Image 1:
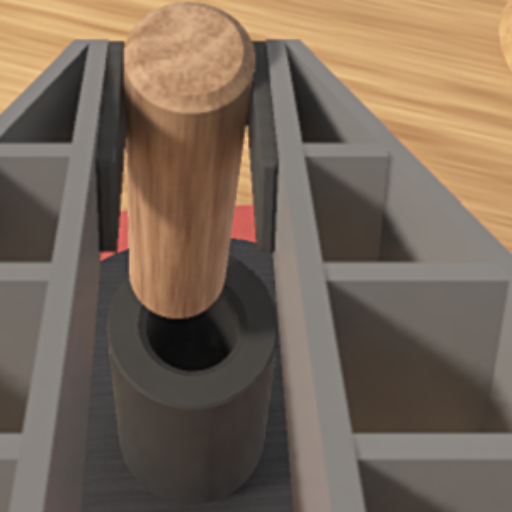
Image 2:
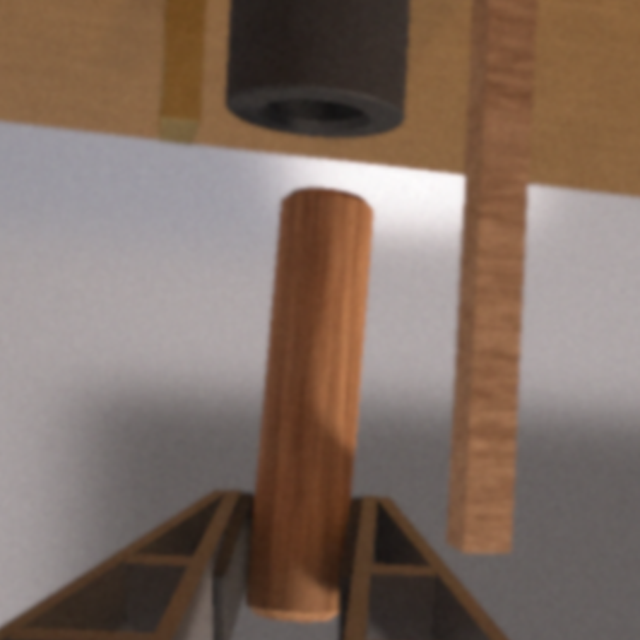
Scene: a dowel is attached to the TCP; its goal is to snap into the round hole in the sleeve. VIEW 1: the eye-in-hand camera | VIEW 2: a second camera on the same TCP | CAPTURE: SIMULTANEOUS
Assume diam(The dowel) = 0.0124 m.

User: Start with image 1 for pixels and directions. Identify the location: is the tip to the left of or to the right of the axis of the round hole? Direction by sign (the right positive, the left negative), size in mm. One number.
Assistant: -2.0
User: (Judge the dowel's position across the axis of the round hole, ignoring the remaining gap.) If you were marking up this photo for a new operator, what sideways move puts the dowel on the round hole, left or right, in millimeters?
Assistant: Right, 2.0 mm
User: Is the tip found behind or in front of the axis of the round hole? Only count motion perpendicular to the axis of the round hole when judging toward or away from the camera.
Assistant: Behind
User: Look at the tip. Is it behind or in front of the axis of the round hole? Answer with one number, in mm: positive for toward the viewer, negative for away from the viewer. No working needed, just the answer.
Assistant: -1.8
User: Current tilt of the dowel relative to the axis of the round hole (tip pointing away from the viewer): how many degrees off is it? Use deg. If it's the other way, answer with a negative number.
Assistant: 5.1
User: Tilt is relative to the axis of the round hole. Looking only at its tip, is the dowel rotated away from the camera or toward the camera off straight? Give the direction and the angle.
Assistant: Away from the camera, 5.1°
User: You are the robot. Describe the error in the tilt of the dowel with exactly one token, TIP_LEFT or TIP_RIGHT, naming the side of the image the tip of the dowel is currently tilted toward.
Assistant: TIP_LEFT
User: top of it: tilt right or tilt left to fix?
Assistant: left
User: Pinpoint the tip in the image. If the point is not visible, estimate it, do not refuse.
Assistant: (177, 274)
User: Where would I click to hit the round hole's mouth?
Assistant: (192, 322)
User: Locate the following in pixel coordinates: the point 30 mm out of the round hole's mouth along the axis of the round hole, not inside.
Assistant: (193, 209)
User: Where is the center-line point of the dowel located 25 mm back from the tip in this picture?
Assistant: (182, 189)
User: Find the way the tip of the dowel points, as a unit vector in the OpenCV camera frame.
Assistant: [-0.03, 0.59, 0.81]
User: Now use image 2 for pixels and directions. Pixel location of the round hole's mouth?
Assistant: (315, 115)
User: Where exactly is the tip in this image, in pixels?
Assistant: (328, 198)
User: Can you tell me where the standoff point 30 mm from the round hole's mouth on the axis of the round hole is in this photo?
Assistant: (304, 344)
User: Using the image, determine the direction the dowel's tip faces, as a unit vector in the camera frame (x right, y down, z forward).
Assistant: [0.07, -0.99, 0.09]
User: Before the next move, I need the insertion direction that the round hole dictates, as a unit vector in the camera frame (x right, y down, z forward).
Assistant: [0.05, -1.00, 0.00]
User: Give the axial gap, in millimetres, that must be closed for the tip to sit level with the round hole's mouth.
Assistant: 10.3 mm
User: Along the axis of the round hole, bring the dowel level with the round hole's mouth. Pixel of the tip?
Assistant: (332, 120)
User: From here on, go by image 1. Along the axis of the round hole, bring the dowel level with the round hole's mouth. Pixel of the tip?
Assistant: (177, 310)
